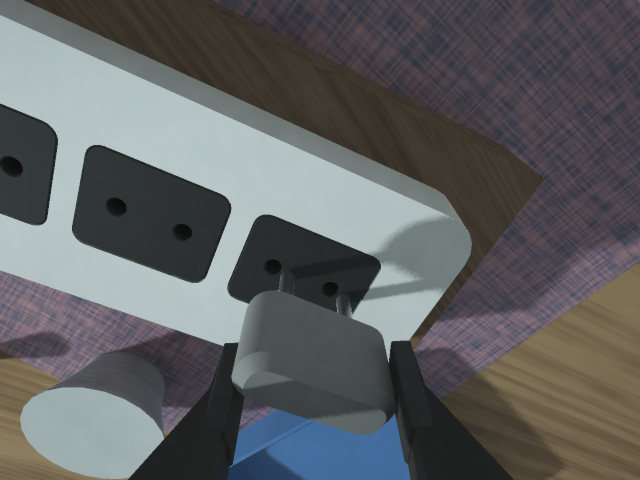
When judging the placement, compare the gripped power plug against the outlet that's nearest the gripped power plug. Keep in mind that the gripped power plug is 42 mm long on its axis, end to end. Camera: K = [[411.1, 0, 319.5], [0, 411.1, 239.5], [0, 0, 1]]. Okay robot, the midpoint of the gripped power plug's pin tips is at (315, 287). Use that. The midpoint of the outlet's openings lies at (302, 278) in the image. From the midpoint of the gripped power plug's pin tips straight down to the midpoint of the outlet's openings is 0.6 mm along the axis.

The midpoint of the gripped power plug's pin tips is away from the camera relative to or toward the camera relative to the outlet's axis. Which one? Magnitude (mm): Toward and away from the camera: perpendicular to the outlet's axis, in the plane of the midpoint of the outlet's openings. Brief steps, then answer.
Leading end at (315, 287), outlet at (302, 278)
Gap along the axis ≈ 0.6 mm
Pushed straight in, it lands at (316, 286)
Its miss has a component of 7.0 px away from the camera
Scale that way ≈ 2.7 px/mm
Offset = 7.0 / 2.7 = 2.6 mm
Answer: Away, 2.6 mm
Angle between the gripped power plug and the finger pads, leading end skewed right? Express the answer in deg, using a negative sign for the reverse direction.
0
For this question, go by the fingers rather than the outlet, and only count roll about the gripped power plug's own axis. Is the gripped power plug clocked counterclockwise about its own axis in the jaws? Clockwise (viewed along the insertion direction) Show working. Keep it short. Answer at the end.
Across its leading end, its midline runs from (281, 273) to (349, 301)
Square in the fingers, that would run from (278, 288) to (353, 287)
So it's rolled about 27° clockwise
Answer: No
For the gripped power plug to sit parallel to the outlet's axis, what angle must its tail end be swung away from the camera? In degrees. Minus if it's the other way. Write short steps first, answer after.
Leading end at (315, 287)
30 mm back along its center line: (316, 362)
If it were straight, that would be at (312, 360)
The difference has a component of 2.3 px away from the camera
At about 3.03 px/mm, that's 2.3 / 3.03 = 0.8 mm
Its tail end leans asin(0.8 / 30) = 2° that way, so its leading end points toward the camera
Answer: -2
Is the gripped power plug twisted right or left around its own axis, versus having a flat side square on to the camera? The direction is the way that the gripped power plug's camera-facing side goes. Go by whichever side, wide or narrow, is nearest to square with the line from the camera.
Right
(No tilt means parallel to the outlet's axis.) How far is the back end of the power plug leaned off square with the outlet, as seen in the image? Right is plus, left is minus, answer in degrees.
2°
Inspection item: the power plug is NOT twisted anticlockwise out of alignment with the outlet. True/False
True
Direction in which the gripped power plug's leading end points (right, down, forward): [-0.01, -0.51, 0.86]
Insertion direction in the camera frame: [0.02, -0.48, 0.88]
